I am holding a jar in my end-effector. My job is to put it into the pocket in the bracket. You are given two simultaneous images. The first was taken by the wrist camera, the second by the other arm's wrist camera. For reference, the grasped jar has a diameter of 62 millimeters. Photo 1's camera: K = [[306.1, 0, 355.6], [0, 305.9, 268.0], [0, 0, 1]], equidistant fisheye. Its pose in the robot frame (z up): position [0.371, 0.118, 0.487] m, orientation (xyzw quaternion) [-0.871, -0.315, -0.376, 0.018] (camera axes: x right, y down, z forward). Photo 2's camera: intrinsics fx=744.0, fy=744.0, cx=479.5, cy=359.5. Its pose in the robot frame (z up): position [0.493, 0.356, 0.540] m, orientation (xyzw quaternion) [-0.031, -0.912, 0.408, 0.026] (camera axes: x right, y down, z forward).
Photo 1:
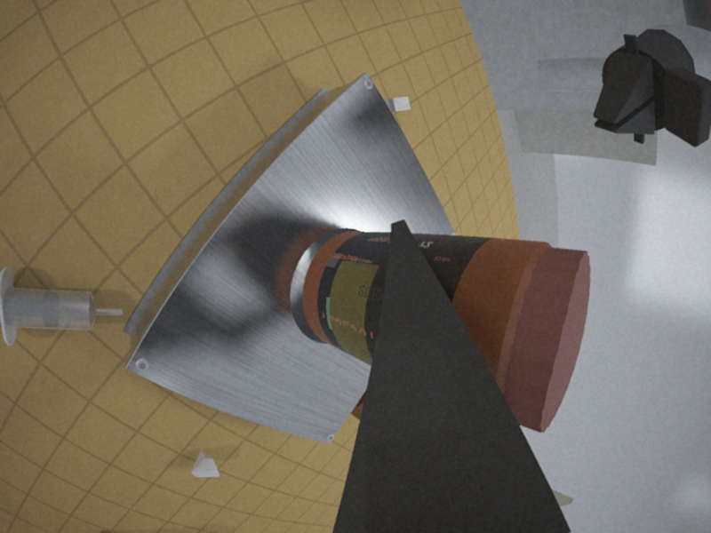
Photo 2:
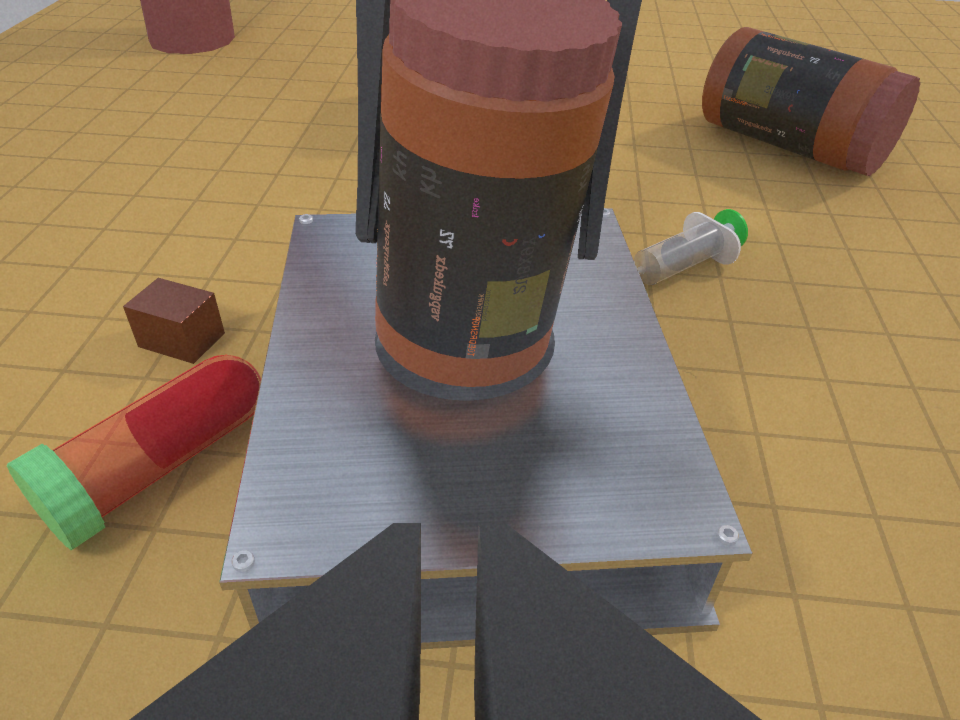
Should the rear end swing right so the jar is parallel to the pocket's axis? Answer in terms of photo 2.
no

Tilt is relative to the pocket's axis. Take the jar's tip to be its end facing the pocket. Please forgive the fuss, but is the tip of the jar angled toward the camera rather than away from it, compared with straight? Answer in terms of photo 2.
No

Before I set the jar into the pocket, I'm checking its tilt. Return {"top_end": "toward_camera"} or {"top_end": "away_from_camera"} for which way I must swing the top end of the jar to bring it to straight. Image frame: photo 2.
{"top_end": "away_from_camera"}

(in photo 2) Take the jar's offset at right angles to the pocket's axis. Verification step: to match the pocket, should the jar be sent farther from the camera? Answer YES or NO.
YES
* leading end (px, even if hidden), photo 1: [351, 289]
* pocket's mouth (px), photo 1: [342, 287]
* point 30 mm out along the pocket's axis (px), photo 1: [383, 303]
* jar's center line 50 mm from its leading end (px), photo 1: [427, 309]
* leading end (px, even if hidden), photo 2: [462, 327]
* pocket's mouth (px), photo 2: [465, 337]
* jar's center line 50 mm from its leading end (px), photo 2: [479, 207]
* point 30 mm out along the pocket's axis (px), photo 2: [465, 268]
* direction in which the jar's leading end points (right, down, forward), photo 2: [-0.12, 0.71, 0.69]
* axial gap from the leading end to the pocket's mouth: 5 mm
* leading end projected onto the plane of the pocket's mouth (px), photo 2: [462, 339]
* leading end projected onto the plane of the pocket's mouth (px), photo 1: [344, 287]
